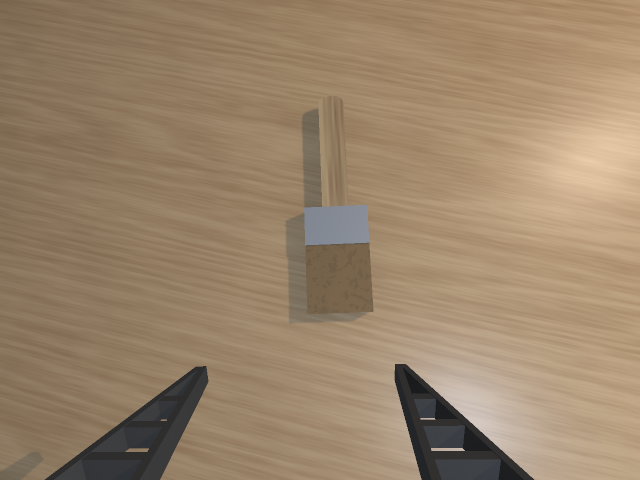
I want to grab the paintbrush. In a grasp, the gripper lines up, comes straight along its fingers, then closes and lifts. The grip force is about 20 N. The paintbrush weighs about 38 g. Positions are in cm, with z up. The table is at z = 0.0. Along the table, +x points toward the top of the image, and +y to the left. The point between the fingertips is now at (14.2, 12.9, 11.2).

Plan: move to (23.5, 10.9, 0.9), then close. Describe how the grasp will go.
It's held firmly, and lifts cleanly.

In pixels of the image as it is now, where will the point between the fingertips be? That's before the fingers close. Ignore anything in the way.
(344, 199)

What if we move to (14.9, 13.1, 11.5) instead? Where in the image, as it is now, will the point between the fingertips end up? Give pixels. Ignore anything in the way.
(293, 354)

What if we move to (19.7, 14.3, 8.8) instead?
(276, 232)

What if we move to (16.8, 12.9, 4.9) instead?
(311, 298)
